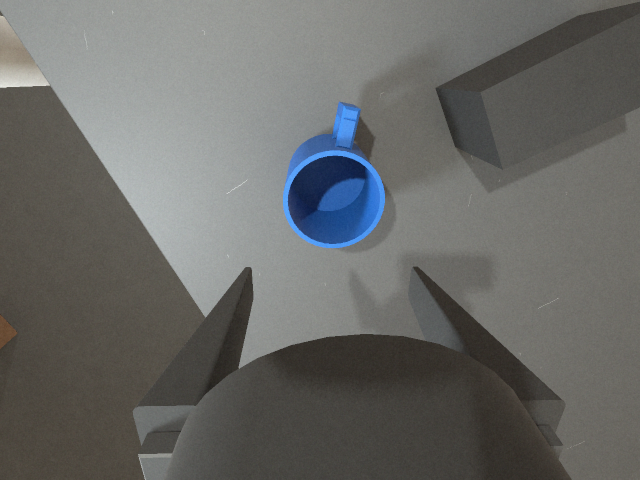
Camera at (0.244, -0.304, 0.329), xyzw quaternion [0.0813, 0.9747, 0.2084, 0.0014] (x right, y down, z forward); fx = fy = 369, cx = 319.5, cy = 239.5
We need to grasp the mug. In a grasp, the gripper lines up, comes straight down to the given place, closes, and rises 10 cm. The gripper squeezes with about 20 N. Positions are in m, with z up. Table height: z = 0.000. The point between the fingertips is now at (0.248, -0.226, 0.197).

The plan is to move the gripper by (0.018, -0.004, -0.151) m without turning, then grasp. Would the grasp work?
Yes

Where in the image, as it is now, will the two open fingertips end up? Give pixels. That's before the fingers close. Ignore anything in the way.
(255, 182) and (338, 183)

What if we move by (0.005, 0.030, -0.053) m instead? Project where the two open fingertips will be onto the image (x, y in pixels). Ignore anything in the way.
(268, 280) and (380, 280)

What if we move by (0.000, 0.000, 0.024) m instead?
(244, 316) and (427, 315)

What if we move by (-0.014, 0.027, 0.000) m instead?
(298, 329) and (444, 328)

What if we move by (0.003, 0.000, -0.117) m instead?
(271, 197) and (363, 198)

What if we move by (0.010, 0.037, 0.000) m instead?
(249, 356) and (392, 354)

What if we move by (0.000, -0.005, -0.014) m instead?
(254, 256) and (401, 256)

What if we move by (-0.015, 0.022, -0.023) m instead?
(299, 291) and (430, 291)

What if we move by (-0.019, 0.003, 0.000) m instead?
(300, 281) and (456, 280)
